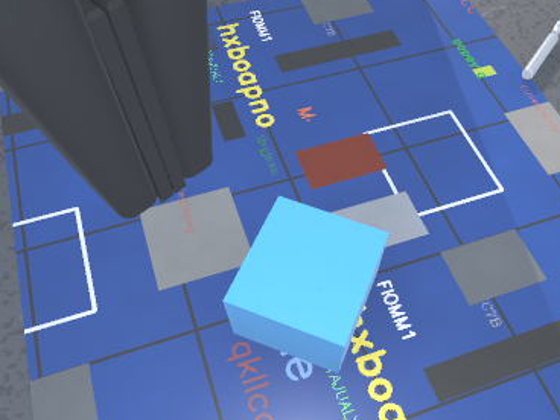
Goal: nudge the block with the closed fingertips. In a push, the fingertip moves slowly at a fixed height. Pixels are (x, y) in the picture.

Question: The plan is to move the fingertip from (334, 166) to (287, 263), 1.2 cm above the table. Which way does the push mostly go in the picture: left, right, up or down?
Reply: down

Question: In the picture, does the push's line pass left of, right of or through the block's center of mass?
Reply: Left of it

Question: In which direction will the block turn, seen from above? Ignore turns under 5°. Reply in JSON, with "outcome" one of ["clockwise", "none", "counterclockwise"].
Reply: {"outcome": "counterclockwise"}
